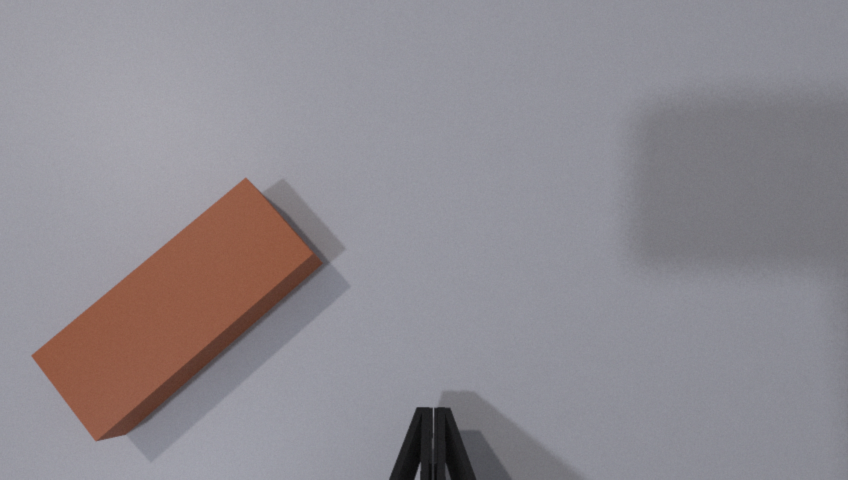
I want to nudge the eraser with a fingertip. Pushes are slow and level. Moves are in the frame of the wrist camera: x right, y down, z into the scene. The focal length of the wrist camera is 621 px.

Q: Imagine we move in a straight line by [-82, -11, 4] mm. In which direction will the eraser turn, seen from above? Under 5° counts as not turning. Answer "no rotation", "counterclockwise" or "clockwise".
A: clockwise

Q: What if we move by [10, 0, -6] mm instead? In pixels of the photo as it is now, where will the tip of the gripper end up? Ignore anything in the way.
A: [483, 439]
